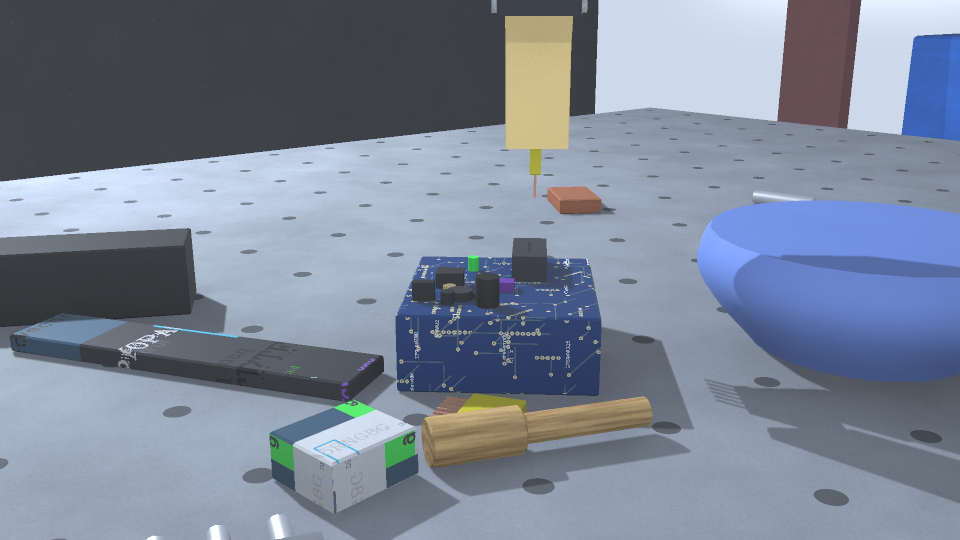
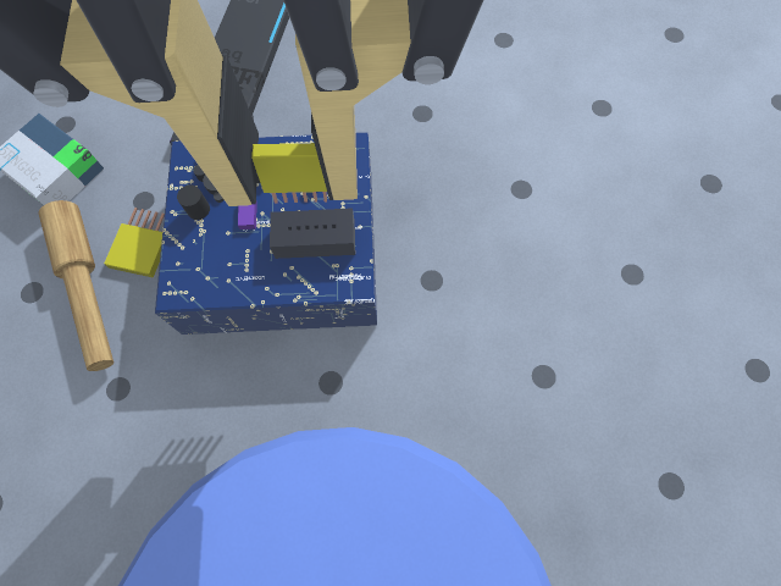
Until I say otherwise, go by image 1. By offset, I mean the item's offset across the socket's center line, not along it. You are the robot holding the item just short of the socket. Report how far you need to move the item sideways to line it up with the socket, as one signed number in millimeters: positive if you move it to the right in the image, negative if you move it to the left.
-1.4 mm
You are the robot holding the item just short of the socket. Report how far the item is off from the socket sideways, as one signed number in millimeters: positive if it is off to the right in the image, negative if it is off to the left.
+1.4 mm
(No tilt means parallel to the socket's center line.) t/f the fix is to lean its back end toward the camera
true
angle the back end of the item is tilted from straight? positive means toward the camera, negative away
-2.7°
